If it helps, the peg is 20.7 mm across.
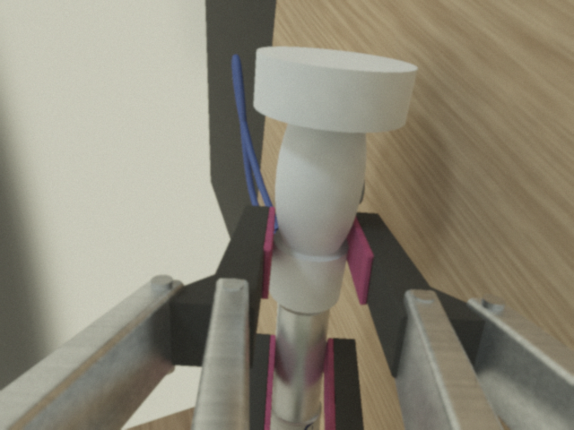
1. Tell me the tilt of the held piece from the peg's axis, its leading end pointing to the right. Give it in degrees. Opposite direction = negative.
-2

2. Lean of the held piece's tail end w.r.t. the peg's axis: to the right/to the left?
right

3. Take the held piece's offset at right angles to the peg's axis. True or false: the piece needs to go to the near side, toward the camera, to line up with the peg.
False

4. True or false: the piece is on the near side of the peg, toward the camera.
True

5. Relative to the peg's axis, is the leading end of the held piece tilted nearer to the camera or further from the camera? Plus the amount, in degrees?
8° further

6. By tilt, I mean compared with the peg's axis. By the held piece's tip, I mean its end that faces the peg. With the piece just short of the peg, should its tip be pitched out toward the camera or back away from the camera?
Out toward the camera

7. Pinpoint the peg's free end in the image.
x=304, y=301

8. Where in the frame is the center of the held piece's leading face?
x=304, y=289

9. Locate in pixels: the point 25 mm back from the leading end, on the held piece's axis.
x=312, y=232

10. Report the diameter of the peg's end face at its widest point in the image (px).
53

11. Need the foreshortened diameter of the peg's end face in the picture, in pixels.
27

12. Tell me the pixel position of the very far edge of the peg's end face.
x=305, y=288

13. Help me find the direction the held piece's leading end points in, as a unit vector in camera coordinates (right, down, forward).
[-0.09, 0.89, 0.45]

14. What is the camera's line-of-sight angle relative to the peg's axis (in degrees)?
59

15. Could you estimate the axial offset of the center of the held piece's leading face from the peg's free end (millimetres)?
7.4

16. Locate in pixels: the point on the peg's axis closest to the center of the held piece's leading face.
x=305, y=284

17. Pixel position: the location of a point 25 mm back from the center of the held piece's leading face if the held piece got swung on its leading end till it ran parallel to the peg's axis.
x=309, y=227

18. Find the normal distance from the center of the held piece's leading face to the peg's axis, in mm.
4.4
